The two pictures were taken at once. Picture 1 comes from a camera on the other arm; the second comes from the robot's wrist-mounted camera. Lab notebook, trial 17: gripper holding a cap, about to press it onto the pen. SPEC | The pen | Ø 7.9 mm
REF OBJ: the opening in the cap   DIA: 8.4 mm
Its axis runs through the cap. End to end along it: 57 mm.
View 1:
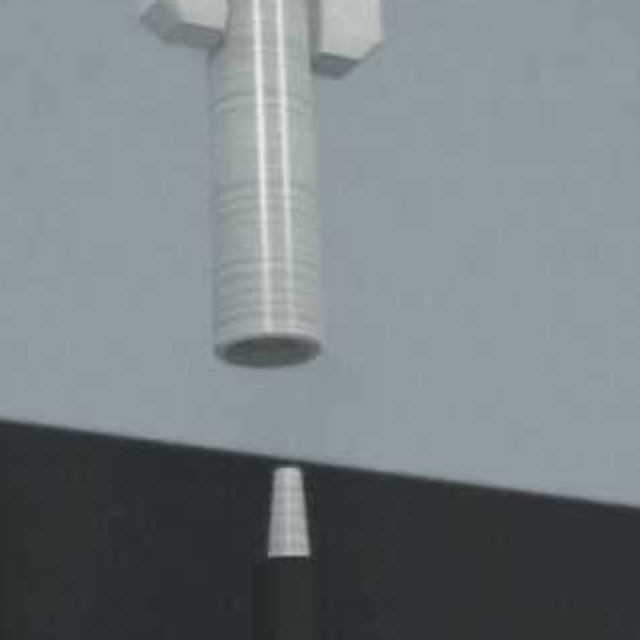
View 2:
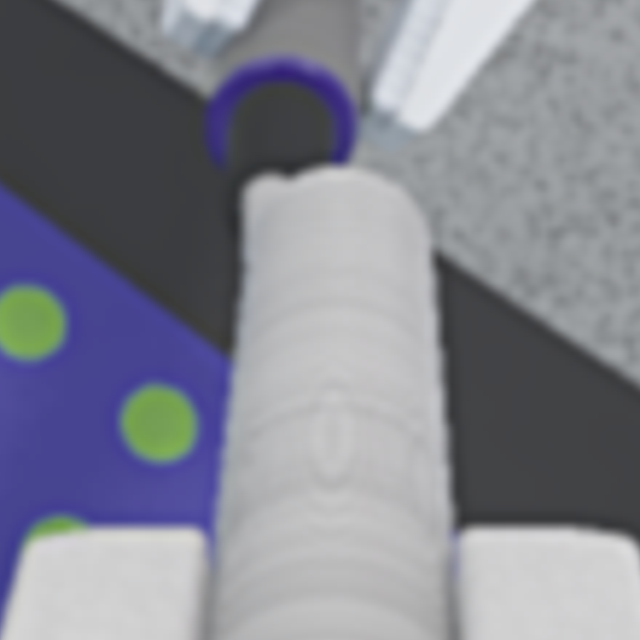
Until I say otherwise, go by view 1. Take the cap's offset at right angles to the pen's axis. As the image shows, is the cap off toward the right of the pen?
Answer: No
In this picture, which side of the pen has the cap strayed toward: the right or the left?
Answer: It has strayed toward the left.
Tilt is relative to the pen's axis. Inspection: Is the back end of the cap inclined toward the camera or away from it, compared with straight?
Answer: The back end is inclined 2° away from the camera.
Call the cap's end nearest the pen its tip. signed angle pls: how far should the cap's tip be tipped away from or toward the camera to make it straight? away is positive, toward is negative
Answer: +2°
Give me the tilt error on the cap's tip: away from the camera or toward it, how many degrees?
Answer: Toward the camera, 2°
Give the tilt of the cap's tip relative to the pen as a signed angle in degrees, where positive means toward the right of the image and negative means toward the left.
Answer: +2°
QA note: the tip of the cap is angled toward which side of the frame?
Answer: Right
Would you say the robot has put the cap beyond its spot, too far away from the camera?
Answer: No
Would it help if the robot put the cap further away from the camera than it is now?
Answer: Yes
